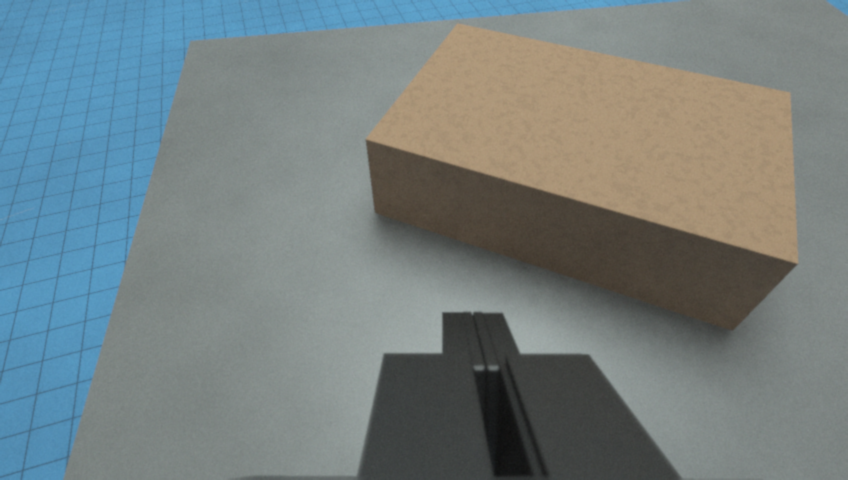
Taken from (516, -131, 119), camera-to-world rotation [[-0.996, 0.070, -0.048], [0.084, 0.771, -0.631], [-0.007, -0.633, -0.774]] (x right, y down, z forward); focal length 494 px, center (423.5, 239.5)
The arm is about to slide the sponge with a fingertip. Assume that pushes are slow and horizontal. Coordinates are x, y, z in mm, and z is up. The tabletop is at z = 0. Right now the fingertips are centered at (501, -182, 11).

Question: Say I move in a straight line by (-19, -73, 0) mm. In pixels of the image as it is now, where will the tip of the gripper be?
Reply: (497, 150)

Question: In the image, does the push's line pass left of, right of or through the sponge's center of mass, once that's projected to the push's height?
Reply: Left of it

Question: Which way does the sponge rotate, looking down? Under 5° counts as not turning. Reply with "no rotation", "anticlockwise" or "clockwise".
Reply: clockwise

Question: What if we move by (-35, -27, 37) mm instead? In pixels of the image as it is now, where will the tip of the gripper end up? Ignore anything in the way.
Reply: (626, 156)
